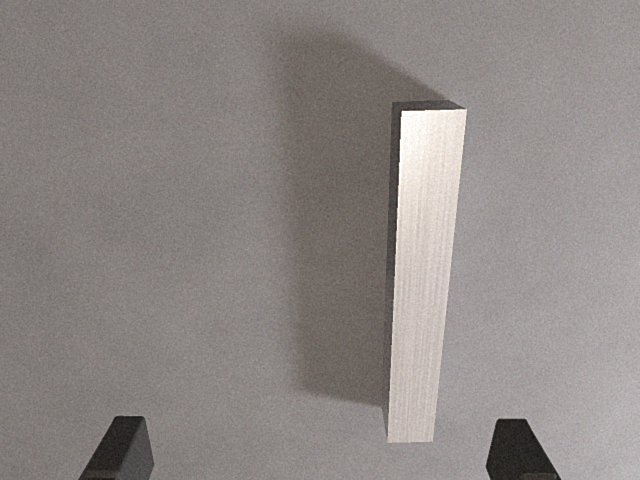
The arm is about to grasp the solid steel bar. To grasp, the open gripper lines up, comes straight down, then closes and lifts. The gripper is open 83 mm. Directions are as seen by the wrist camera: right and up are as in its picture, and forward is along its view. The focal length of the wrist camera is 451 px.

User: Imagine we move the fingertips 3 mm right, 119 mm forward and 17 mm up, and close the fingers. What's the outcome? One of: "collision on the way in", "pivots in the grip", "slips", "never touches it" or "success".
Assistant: collision on the way in

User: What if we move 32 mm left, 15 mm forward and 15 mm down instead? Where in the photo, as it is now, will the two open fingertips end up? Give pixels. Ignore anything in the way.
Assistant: (56, 471) and (354, 472)

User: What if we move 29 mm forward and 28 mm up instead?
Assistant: (186, 309) and (454, 311)

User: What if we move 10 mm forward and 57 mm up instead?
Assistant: (164, 210) and (476, 213)

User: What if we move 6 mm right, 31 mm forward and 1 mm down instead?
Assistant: (207, 399) and (471, 401)
